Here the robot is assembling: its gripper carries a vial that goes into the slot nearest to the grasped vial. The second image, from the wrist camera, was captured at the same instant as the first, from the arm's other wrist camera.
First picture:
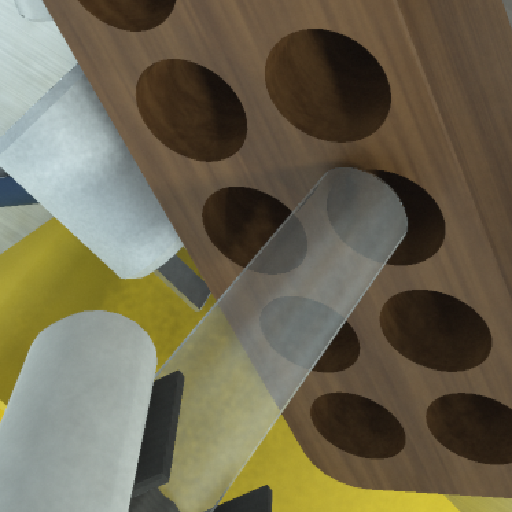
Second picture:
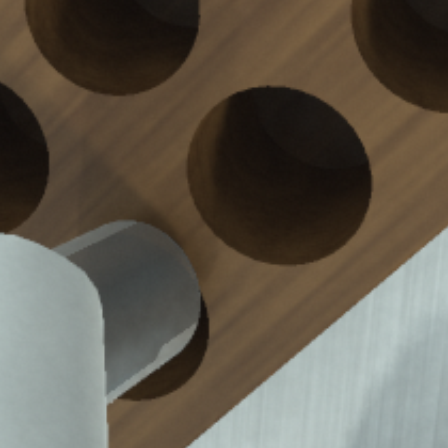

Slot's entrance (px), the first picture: (384, 219)
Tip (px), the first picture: (364, 204)
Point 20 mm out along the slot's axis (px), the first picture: (343, 313)
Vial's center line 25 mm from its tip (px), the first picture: (275, 320)
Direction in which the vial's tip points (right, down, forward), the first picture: [0.50, -0.56, 0.65]
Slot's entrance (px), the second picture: (123, 317)
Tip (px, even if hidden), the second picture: (136, 290)
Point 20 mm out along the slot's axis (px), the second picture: (57, 408)
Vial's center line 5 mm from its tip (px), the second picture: (116, 302)
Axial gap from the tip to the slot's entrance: 1 mm
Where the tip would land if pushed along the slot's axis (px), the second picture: (140, 285)
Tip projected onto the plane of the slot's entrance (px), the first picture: (367, 198)
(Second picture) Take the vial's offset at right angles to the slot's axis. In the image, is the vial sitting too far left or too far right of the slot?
Right
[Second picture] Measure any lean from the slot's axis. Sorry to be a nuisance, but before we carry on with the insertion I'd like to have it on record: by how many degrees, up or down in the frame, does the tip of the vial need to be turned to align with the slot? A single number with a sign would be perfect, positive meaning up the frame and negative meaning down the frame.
+8°
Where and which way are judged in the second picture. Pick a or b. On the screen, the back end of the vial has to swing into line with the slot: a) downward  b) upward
a
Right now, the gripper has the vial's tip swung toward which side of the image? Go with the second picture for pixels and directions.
Right
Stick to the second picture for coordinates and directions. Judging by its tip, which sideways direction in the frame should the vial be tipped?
Left
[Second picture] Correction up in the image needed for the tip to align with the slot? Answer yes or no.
No
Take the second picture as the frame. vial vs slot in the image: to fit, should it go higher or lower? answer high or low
low
